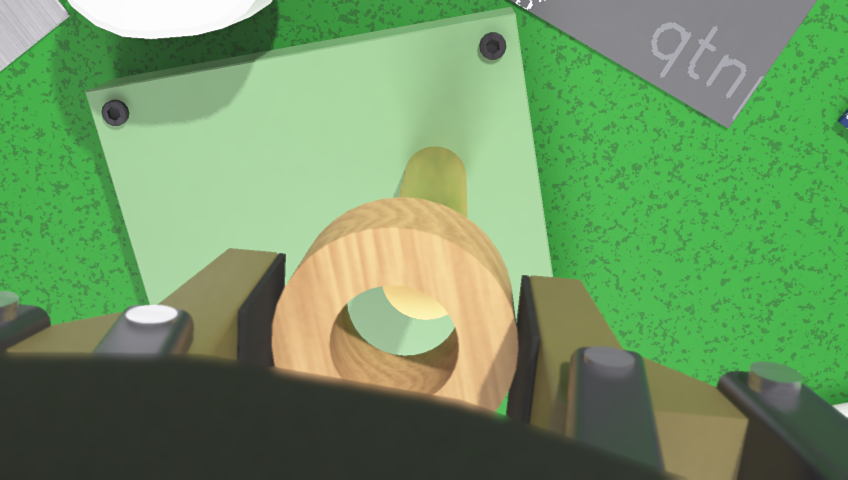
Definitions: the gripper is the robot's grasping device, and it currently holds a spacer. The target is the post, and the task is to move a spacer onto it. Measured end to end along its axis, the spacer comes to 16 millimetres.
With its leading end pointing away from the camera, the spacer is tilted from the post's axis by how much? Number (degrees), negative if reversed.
+2.9

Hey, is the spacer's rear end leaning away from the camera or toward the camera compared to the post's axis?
Toward

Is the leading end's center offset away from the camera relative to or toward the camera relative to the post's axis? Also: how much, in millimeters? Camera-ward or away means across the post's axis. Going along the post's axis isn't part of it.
Toward, 1 mm

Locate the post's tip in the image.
[425, 279]

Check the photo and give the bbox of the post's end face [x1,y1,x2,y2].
[381, 237, 469, 319]

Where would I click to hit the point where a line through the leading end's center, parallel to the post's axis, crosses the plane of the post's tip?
[408, 273]

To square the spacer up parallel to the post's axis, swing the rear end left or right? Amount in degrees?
Right, 1.4°

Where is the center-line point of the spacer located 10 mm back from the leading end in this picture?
[398, 329]

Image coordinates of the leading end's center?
[403, 302]

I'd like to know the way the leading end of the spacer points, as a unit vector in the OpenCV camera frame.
[0.05, -0.28, 0.96]

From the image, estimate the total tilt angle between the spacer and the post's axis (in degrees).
3.2°
